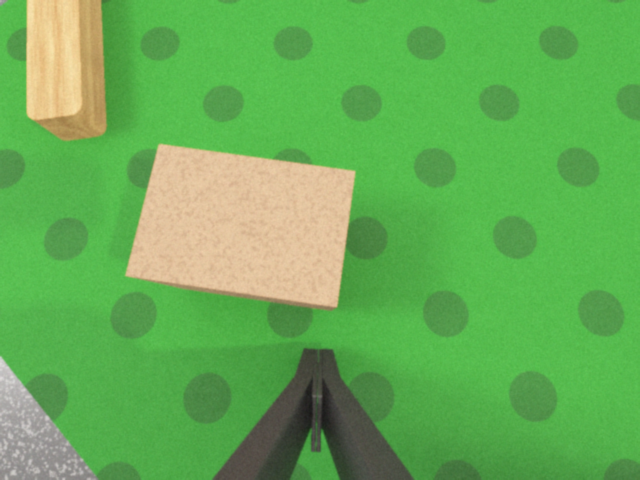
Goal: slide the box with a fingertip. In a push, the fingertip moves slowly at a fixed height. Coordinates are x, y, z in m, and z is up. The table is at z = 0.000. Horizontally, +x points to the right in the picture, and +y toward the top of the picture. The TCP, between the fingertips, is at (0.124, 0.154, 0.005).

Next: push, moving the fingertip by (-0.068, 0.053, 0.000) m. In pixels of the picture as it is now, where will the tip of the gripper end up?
(163, 244)

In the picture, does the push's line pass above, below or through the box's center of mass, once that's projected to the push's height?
Below it

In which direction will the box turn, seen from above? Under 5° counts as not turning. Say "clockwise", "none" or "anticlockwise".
clockwise
